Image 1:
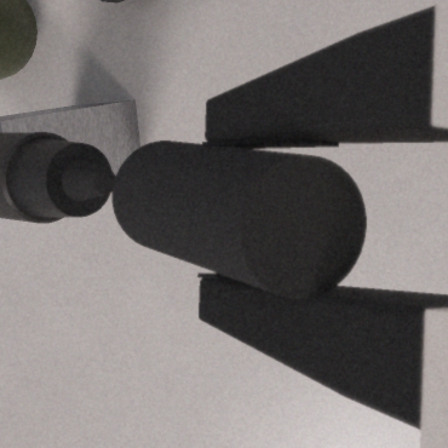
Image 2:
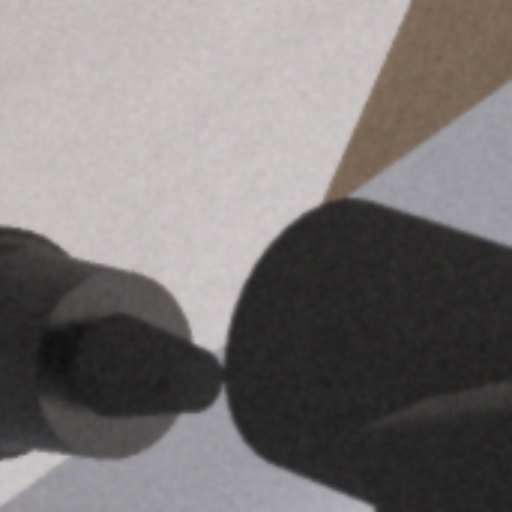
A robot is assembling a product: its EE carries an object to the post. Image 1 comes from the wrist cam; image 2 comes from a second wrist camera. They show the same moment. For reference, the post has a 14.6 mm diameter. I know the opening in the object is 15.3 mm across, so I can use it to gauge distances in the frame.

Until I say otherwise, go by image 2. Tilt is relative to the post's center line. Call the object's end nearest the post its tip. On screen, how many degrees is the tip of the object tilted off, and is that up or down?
8.6°, up

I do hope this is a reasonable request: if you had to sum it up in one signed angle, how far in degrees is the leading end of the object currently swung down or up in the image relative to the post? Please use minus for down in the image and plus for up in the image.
+8.6°

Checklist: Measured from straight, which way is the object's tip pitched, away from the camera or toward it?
The tip is pitched 7.5° toward the camera.

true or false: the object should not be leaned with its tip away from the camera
false

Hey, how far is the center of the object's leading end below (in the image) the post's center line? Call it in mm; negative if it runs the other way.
-4

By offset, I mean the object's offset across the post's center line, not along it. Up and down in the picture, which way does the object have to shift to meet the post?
Down
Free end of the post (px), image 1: (105, 181)
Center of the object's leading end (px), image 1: (164, 195)
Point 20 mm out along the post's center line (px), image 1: (169, 185)
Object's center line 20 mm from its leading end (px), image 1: (214, 206)
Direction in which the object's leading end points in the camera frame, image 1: [-0.48, -0.10, 0.87]
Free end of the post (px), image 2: (197, 380)
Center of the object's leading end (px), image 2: (325, 333)
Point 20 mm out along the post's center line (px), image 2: (400, 417)
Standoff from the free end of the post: 12 mm
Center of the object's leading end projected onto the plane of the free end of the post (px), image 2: (205, 314)
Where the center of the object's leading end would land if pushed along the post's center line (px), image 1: (125, 192)
